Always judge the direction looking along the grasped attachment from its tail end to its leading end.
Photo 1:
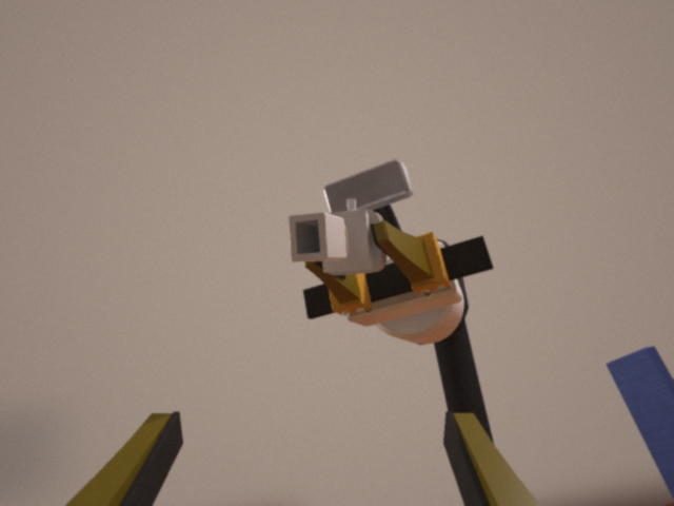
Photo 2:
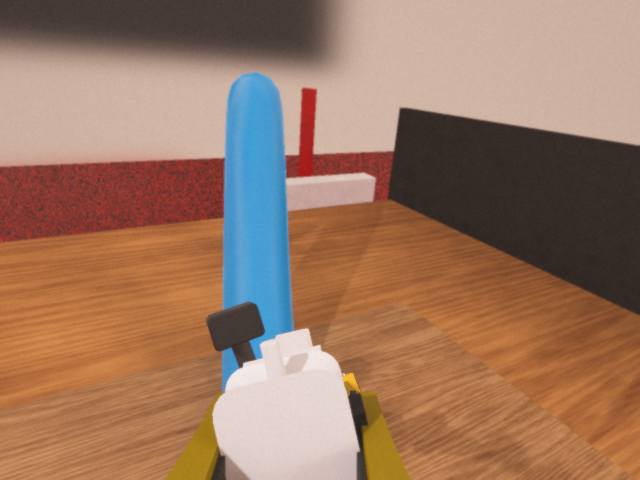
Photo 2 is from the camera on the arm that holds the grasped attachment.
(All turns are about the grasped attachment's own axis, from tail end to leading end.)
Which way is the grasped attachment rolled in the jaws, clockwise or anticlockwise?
Anticlockwise
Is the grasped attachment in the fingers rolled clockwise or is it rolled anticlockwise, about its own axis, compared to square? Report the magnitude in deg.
Anticlockwise, 13 degrees
